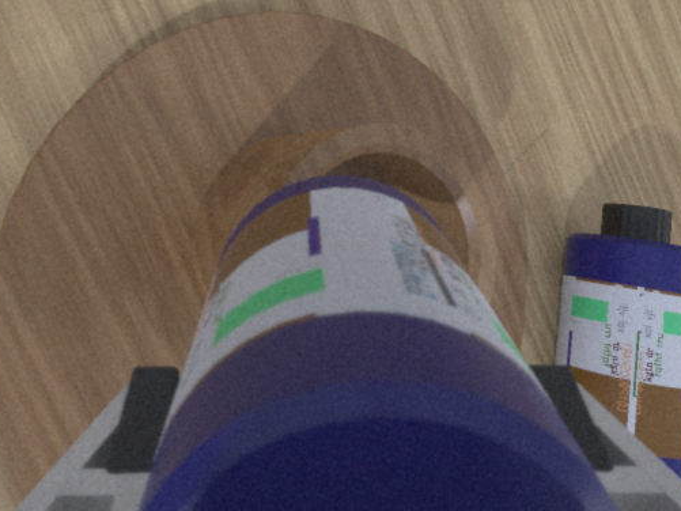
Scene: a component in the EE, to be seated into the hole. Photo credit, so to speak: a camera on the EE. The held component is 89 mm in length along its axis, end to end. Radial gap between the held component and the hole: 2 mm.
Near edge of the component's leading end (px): (233, 253)
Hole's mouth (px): (388, 258)
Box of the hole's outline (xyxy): [291, 152, 473, 369]

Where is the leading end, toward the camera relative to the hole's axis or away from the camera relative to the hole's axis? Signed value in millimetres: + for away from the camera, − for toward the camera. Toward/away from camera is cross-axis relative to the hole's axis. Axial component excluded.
-23

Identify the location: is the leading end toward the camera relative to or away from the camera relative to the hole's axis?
Toward
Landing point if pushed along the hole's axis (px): (290, 276)
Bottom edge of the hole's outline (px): (367, 368)
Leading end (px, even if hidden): (336, 290)
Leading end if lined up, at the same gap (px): (444, 269)
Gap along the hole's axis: 21 mm
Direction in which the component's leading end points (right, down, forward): [-0.01, -0.13, 0.99]

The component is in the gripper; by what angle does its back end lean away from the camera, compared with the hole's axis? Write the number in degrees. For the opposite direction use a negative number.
-21

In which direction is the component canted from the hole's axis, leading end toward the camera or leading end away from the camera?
Away
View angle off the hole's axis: 33 degrees

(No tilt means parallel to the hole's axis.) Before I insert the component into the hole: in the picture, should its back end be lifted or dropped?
Lifted
